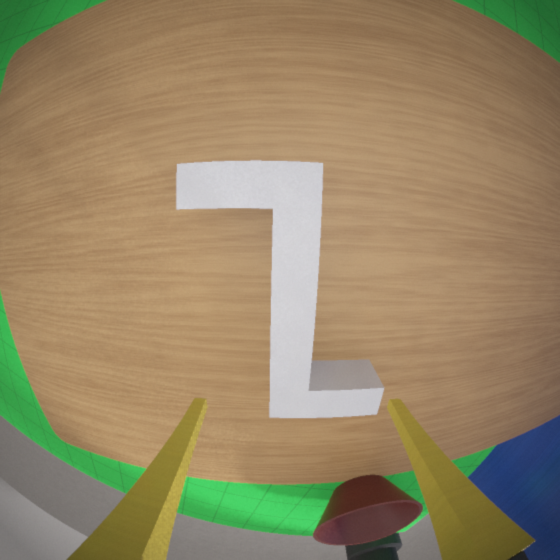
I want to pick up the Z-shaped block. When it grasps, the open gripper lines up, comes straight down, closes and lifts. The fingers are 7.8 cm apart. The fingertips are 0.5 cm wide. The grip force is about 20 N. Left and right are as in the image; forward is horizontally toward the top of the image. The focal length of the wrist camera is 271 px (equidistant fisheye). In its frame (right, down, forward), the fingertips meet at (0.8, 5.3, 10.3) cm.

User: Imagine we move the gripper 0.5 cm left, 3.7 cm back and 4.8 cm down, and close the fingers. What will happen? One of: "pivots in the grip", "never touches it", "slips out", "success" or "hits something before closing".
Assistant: hits something before closing

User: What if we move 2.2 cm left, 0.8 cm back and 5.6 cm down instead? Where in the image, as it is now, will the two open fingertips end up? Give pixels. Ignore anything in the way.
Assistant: (196, 351) and (321, 356)

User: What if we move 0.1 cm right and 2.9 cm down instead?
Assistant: (222, 366) and (373, 368)

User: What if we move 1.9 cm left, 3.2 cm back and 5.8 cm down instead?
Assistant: (205, 380) and (322, 385)

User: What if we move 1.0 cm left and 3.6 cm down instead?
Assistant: (204, 358) and (349, 362)

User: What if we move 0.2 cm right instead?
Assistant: (210, 402) and (391, 402)

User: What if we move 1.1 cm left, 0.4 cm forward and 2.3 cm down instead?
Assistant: (196, 363) and (354, 368)

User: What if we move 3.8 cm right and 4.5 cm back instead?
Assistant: (293, 467) and (430, 452)

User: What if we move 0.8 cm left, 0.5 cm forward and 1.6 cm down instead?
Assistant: (198, 370) and (364, 374)
